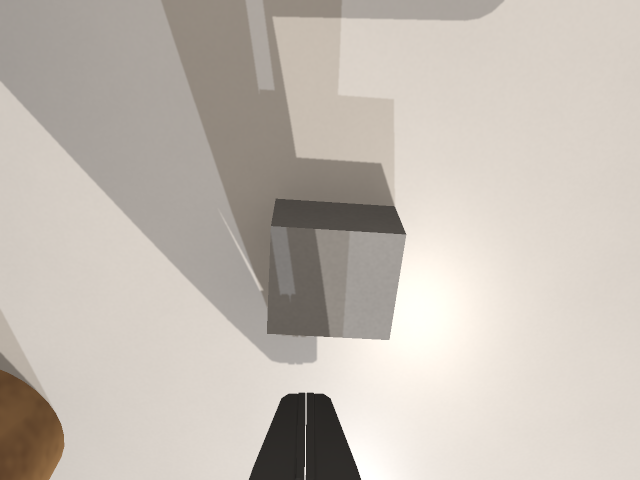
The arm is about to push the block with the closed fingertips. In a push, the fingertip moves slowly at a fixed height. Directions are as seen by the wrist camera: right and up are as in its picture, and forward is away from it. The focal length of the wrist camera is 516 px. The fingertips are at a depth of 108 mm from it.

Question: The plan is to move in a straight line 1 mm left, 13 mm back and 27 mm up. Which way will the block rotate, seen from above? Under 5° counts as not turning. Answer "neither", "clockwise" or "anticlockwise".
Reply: clockwise

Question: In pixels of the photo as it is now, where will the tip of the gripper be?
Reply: [299, 277]

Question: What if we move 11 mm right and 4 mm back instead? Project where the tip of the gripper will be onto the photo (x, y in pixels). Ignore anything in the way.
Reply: [361, 408]
